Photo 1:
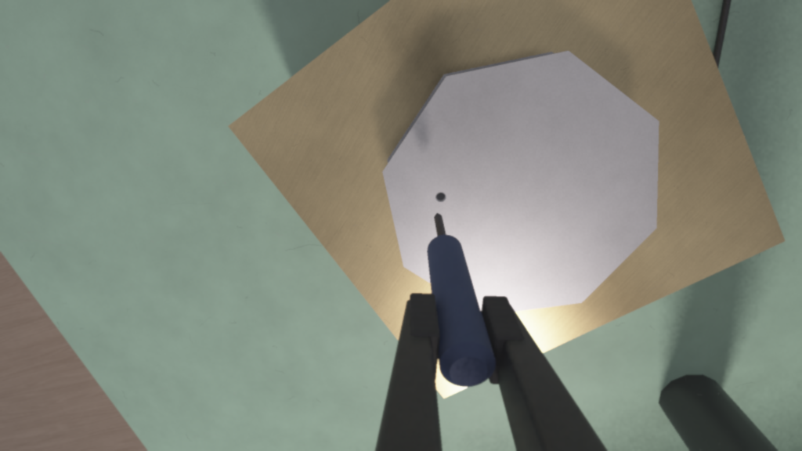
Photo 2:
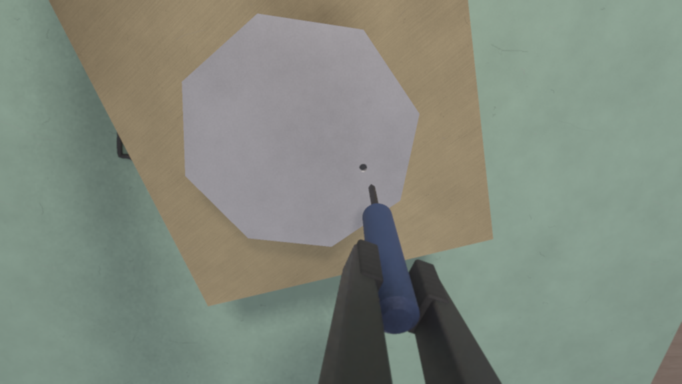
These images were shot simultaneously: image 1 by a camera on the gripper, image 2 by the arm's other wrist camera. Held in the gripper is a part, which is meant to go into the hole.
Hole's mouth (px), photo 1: (440,197)
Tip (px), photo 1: (437,213)
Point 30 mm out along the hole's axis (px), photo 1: (443,221)
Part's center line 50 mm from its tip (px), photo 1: (448,272)
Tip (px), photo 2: (371,184)
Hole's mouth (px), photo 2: (363,167)
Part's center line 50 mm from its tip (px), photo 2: (380,235)
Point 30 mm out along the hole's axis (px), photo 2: (368,189)
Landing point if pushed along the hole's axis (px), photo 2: (366,169)
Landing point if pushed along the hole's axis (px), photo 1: (436,196)
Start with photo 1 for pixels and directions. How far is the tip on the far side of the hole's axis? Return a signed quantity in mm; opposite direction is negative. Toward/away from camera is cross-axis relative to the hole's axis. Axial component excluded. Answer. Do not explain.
-0.4
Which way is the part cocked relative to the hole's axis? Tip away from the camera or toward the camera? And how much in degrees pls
0°
